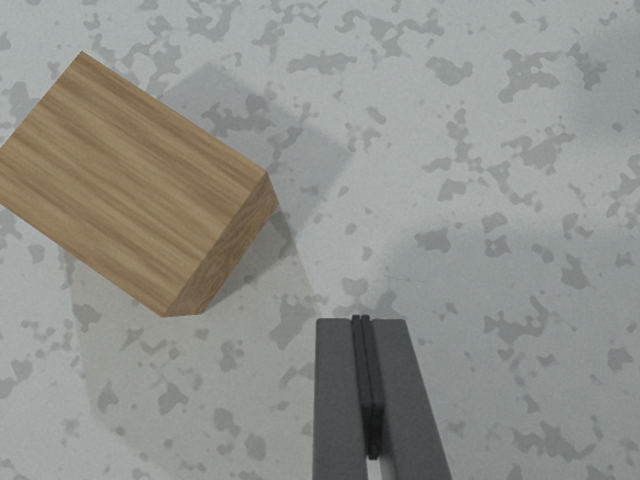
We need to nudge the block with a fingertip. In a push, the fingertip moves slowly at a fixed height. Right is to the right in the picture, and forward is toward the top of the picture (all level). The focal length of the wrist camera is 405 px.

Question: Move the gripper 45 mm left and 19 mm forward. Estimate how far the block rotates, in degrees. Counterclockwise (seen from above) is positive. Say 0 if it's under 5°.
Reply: -15

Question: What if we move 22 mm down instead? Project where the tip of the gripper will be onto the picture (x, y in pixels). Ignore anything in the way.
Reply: [351, 333]

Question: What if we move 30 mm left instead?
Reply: [234, 339]

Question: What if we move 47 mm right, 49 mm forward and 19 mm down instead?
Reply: [501, 172]

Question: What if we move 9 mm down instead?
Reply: [355, 336]

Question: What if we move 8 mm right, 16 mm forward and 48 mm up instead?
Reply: [451, 249]
